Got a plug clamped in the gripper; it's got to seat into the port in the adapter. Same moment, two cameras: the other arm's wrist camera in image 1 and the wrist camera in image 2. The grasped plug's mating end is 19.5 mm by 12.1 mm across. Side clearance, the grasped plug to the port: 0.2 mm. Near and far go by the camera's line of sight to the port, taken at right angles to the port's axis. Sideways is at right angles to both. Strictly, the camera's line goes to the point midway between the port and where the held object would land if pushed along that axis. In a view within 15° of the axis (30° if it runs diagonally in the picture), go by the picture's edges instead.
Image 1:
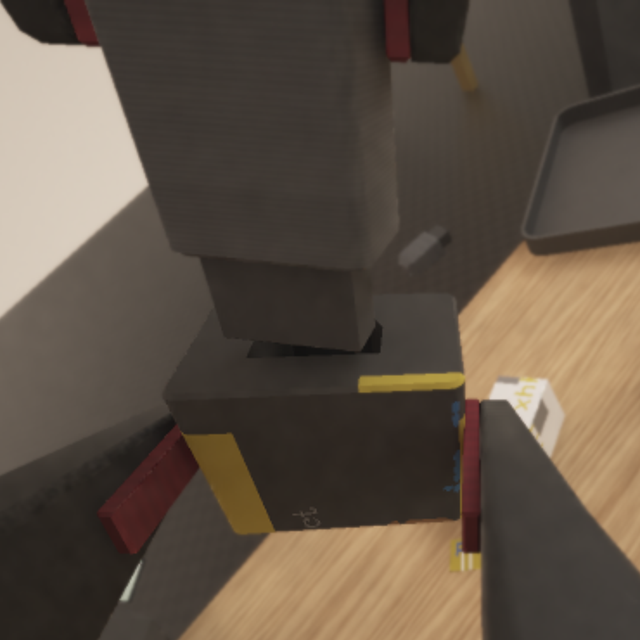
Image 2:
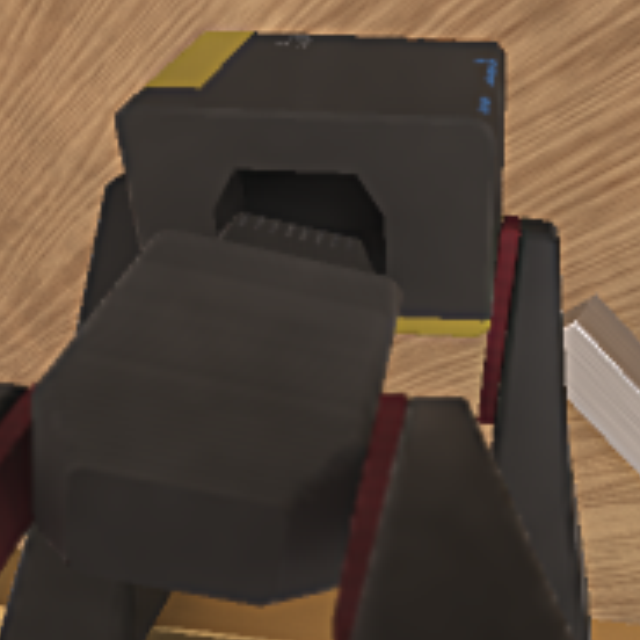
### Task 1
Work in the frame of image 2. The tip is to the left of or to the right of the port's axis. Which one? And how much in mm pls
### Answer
right, 1.9 mm
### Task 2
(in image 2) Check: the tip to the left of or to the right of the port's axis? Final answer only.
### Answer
right
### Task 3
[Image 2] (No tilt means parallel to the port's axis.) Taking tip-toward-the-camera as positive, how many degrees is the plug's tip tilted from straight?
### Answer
-4 degrees
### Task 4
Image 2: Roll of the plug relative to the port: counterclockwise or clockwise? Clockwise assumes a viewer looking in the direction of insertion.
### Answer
clockwise
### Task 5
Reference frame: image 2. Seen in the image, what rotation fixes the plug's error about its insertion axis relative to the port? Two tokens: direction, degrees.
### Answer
anticlockwise 12
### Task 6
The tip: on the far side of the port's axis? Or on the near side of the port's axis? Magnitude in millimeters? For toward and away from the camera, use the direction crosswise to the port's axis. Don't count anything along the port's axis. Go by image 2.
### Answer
far side, 3.9 mm
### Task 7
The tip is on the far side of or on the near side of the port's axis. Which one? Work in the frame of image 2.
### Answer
far side
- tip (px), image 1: (308, 324)
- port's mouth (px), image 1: (319, 333)
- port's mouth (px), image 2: (299, 222)
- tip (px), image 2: (293, 273)
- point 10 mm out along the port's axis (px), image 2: (280, 261)
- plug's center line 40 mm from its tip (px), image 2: (203, 476)
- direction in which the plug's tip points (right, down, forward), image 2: [0.02, -0.54, 0.84]
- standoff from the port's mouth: 4.2 mm
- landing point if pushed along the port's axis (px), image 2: (301, 257)
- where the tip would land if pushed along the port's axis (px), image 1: (314, 348)
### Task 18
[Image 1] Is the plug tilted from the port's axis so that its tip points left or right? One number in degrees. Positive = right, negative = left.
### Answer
-3
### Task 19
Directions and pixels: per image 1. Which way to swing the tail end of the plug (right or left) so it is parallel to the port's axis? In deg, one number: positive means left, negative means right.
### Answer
3
